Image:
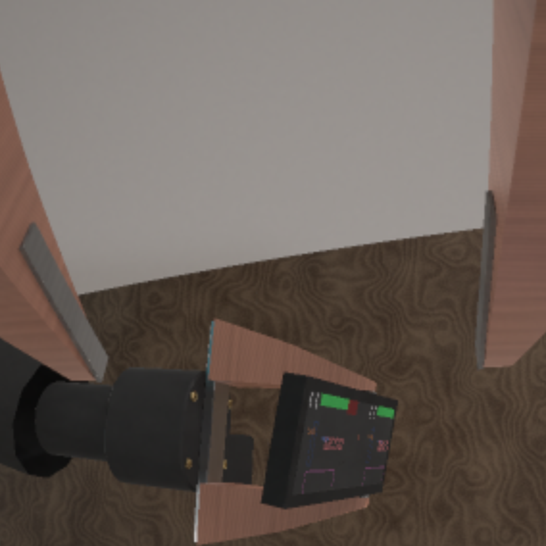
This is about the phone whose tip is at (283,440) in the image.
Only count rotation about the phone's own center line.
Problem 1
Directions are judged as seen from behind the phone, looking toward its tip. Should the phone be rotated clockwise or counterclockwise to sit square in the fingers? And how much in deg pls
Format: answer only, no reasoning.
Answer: 6.8° clockwise
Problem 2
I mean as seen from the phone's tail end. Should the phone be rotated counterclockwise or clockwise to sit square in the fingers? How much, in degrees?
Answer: 6.8° clockwise
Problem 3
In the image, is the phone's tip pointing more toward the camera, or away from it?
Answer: toward
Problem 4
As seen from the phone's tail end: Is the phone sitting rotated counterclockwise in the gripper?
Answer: yes
